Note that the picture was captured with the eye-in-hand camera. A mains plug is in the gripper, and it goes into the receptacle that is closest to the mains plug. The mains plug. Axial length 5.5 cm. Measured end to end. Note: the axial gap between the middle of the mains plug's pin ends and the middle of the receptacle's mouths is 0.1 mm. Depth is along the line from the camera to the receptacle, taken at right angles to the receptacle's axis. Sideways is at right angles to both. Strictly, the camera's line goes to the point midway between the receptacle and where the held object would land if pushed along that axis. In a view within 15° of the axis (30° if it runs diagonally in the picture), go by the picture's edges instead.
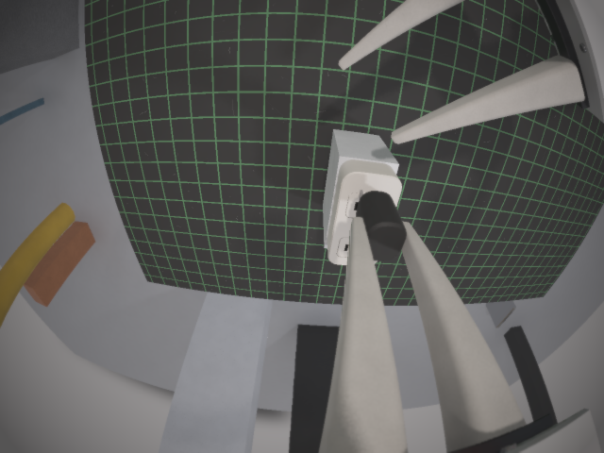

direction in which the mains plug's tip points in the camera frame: [0.05, -0.58, 0.81]
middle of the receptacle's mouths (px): (364, 207)
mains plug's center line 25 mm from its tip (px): (375, 214)
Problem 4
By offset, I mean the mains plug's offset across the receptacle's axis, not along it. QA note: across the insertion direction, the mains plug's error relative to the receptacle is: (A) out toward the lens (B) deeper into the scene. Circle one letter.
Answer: A
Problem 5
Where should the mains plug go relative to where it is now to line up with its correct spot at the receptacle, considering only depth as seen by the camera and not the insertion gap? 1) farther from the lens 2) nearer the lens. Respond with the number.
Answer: 1
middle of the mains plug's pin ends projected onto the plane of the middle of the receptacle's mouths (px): (369, 194)
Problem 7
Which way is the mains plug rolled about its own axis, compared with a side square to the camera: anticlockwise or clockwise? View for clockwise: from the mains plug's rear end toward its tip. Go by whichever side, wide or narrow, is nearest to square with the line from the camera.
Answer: clockwise
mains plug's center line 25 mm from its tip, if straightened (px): (375, 214)
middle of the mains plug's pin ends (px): (369, 194)
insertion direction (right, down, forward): [0.05, -0.58, 0.81]
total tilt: 0 deg
